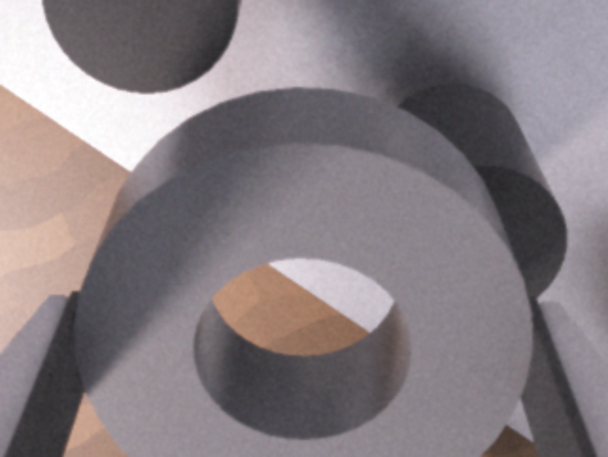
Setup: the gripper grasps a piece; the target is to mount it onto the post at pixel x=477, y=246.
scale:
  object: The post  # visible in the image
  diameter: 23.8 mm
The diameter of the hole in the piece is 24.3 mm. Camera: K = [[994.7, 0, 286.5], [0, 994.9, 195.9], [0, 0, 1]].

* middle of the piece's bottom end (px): [303, 276]
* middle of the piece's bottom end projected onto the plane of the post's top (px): [303, 243]
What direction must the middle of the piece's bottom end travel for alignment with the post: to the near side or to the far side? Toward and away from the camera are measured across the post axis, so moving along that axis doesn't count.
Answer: far side
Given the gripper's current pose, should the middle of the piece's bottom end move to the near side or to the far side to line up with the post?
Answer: far side
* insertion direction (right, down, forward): [0.02, -0.44, 0.90]
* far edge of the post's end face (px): [485, 320]
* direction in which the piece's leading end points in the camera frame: [0.02, -0.44, 0.90]
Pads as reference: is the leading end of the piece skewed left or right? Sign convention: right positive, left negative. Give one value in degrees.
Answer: 0
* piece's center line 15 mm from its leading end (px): [302, 344]
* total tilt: 0 deg
